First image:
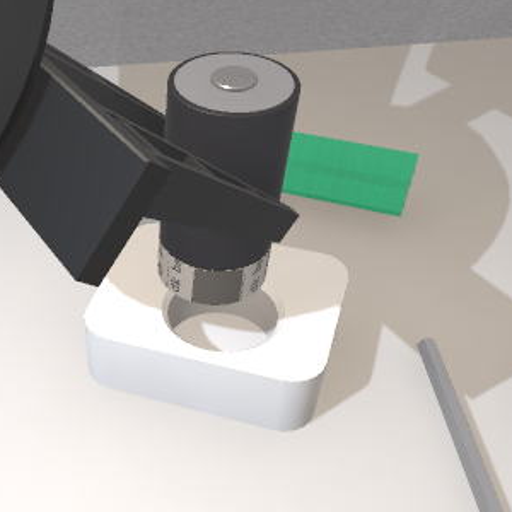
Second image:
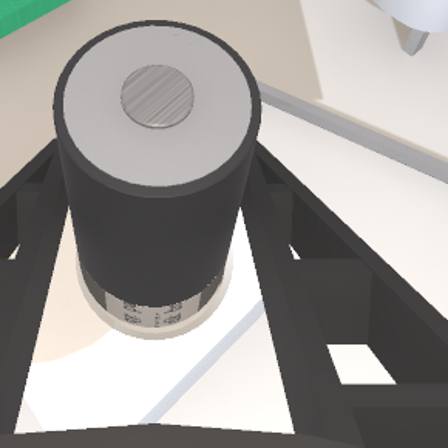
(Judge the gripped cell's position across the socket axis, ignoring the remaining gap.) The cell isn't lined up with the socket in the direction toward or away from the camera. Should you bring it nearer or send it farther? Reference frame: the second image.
Farther
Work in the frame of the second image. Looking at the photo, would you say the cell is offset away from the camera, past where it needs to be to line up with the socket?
No
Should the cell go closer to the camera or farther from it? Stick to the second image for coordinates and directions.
Farther
